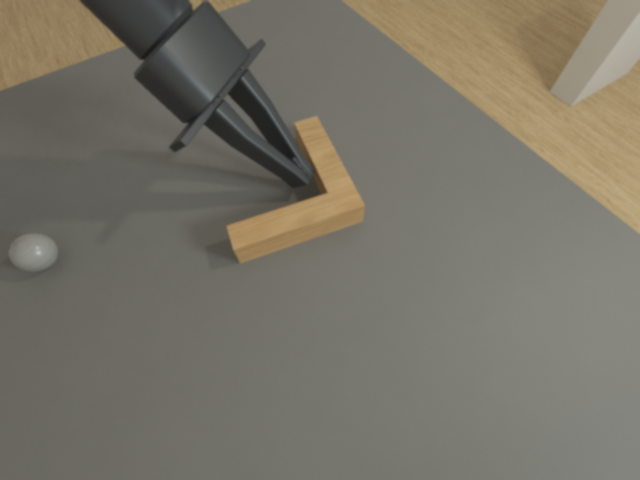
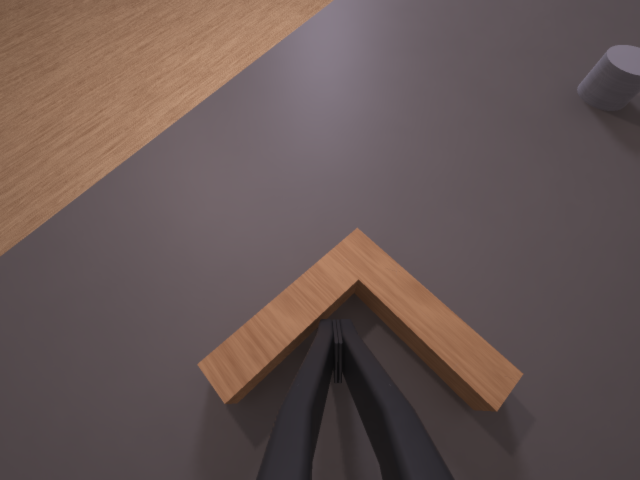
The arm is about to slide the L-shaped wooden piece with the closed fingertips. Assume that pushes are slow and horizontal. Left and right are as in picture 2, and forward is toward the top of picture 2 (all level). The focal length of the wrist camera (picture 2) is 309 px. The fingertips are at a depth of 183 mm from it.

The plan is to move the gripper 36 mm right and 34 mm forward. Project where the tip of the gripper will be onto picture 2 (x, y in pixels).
(390, 283)

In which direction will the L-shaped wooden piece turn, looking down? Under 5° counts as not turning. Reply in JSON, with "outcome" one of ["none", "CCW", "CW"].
{"outcome": "none"}

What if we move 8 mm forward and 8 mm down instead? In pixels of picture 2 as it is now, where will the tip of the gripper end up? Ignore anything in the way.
(334, 325)

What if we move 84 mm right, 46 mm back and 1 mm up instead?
(499, 427)

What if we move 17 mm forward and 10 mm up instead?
(335, 303)
